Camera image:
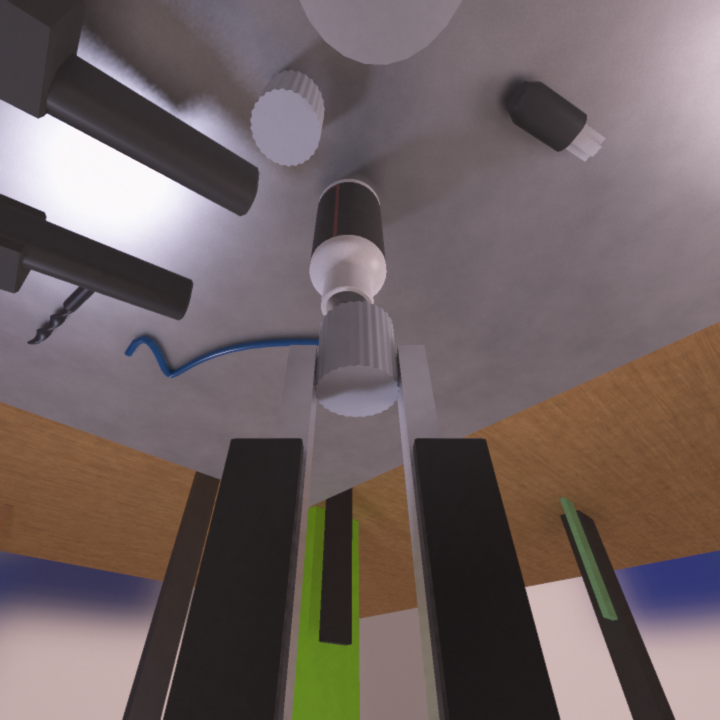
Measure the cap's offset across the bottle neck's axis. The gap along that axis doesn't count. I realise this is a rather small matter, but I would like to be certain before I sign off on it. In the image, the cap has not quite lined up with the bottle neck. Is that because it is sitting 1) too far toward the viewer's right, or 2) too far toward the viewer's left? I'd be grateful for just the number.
1
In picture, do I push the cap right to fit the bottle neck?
No
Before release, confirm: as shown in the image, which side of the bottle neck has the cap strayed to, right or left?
Right
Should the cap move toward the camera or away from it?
toward
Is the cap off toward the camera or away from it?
away
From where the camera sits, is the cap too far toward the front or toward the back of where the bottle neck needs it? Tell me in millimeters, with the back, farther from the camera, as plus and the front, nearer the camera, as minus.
+1 mm
